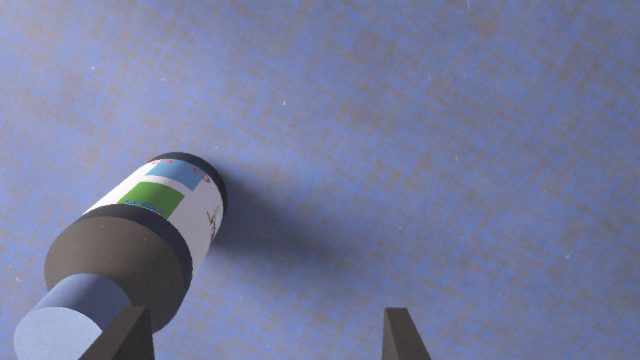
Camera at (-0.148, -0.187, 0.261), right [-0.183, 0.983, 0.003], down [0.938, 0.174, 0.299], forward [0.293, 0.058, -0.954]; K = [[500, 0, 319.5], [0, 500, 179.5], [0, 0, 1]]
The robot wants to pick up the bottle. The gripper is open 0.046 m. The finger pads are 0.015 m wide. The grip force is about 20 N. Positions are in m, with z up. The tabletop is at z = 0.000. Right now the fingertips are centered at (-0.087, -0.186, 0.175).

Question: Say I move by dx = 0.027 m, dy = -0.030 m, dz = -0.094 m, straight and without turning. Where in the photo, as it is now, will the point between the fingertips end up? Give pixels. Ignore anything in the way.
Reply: (204, 239)

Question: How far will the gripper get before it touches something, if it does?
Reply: About 0.074 m
